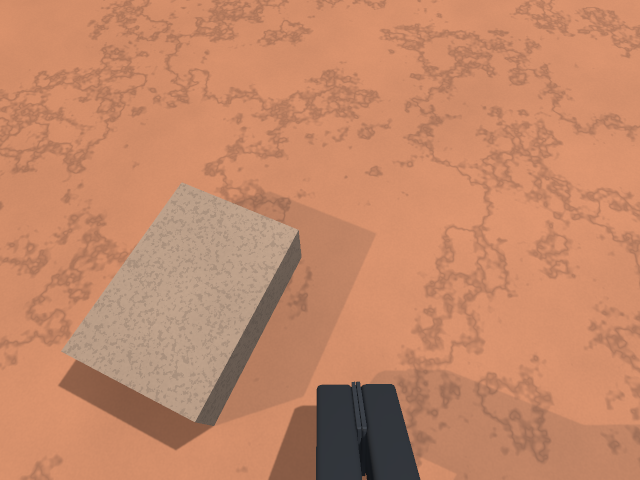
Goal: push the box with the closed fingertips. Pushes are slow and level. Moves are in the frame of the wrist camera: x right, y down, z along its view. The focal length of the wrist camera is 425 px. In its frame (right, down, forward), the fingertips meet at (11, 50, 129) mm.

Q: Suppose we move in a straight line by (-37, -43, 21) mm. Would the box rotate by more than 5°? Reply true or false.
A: true

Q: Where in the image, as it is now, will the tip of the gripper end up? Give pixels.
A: (246, 259)

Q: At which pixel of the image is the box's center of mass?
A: (197, 298)
